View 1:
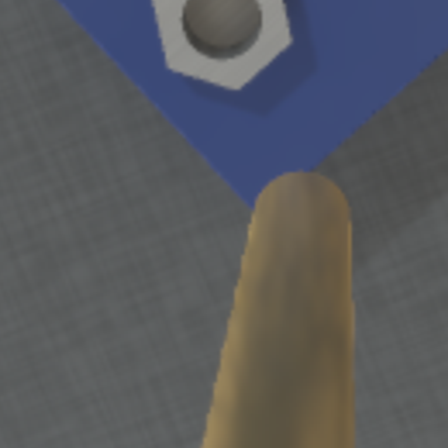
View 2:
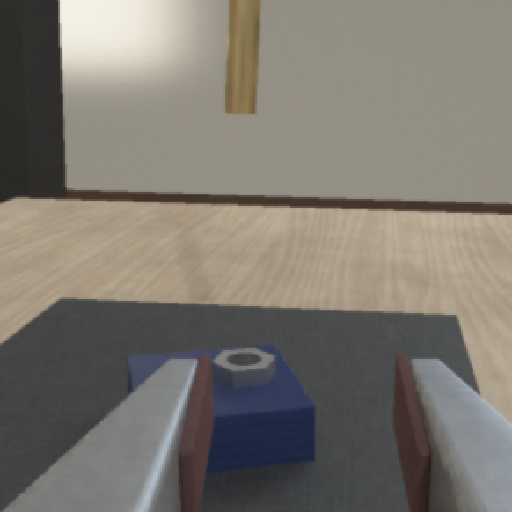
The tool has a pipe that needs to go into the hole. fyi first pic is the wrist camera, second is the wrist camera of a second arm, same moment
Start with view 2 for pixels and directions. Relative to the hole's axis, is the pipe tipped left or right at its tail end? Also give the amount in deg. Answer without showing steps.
Right, 2°

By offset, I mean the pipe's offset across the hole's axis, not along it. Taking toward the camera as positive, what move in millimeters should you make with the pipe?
17.1 mm

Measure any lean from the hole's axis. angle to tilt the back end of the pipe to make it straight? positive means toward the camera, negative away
-2°

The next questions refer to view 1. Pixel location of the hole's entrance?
(222, 19)

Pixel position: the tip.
(301, 219)

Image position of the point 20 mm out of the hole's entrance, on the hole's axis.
(220, 34)

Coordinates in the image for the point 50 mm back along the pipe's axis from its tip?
(290, 333)

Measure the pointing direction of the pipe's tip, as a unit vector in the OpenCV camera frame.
[0.05, -0.17, 0.98]

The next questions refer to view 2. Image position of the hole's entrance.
(244, 359)

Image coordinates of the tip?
(240, 112)

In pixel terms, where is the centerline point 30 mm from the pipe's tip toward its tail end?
(243, 28)

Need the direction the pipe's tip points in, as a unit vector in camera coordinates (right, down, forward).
[-0.06, 0.98, 0.20]

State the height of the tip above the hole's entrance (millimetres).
87.8 mm

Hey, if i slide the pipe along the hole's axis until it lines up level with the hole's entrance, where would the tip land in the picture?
(240, 342)

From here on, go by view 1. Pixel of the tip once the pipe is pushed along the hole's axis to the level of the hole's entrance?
(284, 105)
